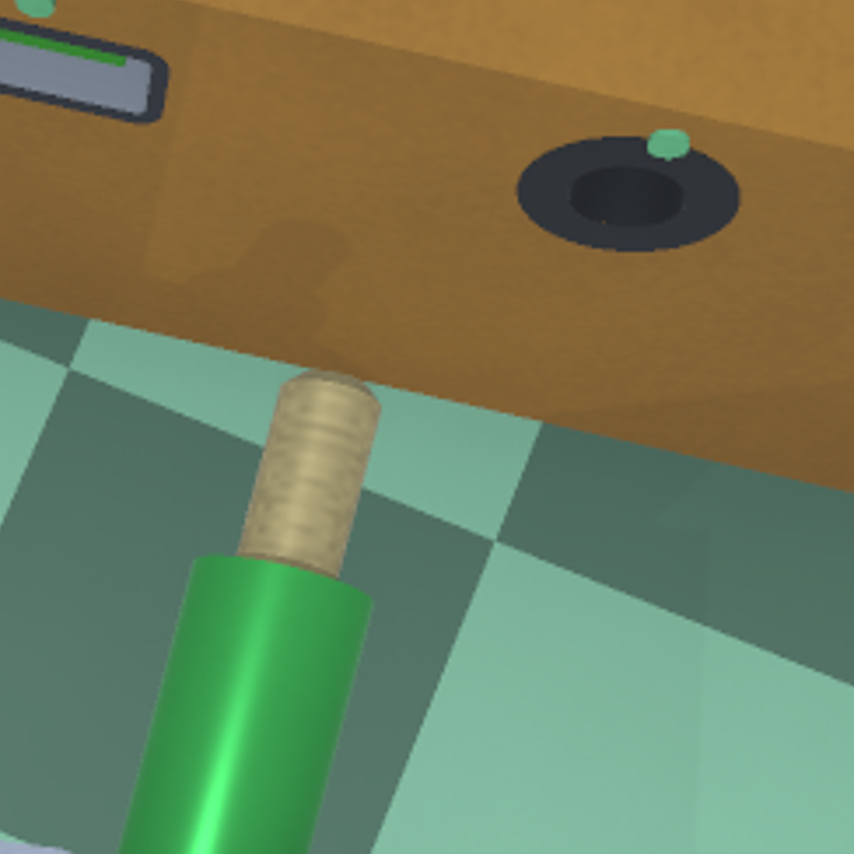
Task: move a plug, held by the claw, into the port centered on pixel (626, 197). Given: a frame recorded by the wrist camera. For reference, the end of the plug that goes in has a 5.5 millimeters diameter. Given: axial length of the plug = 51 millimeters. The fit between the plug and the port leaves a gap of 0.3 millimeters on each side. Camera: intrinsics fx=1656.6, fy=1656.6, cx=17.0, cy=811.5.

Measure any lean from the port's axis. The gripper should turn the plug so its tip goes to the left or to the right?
So the tip goes to the left.

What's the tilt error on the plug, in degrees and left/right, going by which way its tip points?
2° right

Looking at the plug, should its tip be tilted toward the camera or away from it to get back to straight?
away

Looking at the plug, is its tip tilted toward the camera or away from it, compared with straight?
toward

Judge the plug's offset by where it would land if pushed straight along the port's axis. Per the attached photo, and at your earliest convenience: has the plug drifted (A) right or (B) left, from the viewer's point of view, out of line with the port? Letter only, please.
B

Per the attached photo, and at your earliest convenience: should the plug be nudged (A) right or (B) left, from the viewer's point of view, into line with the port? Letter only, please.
A

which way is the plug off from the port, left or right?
left

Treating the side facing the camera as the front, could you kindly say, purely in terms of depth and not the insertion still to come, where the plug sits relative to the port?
In front of it
